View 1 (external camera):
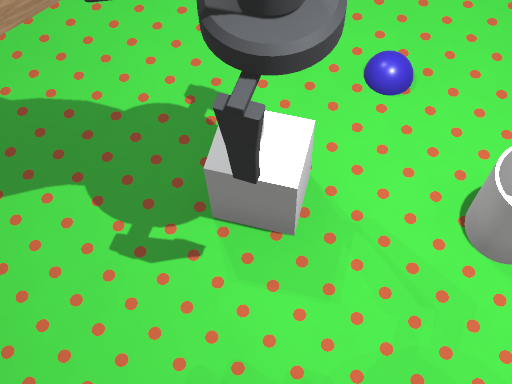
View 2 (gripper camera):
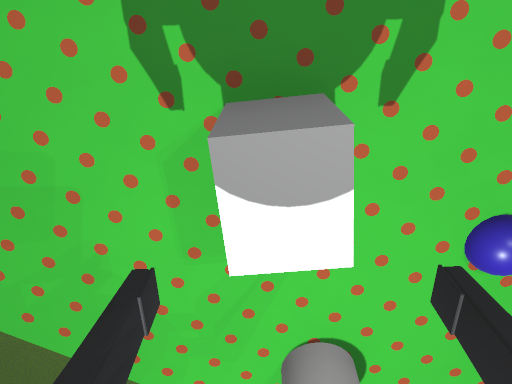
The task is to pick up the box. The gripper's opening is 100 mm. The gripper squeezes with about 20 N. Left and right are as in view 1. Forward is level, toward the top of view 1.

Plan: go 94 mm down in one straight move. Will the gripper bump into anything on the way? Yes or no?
No
